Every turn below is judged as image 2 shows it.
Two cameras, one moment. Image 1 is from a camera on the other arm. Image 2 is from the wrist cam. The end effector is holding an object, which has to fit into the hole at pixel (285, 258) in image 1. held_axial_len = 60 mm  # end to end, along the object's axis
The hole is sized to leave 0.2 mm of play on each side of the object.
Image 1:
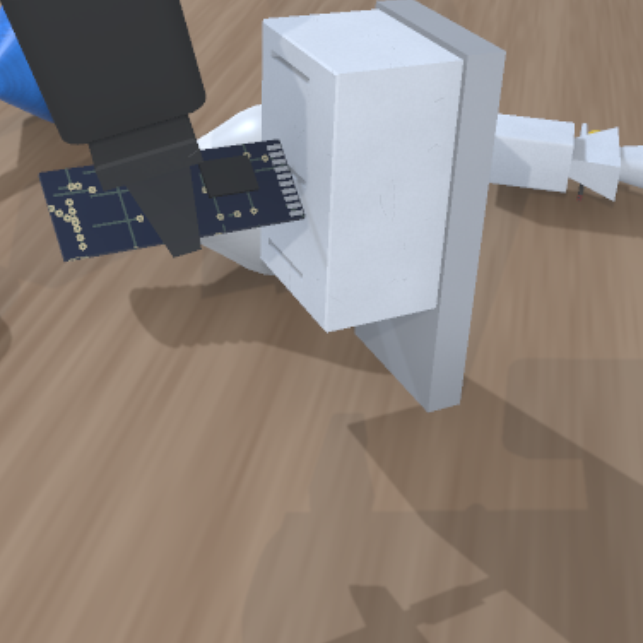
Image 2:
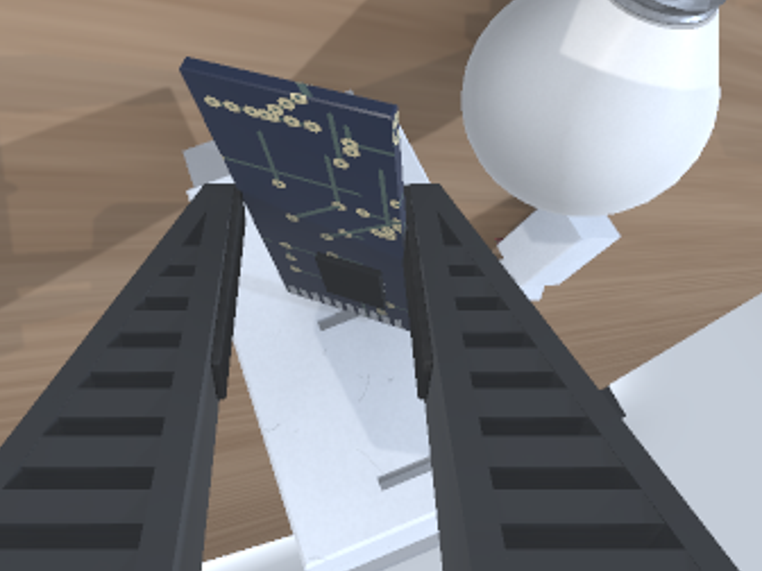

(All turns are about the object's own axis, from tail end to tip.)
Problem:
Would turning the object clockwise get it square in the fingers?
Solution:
No

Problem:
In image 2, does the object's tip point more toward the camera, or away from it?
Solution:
Away

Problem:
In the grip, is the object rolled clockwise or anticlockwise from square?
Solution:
Clockwise
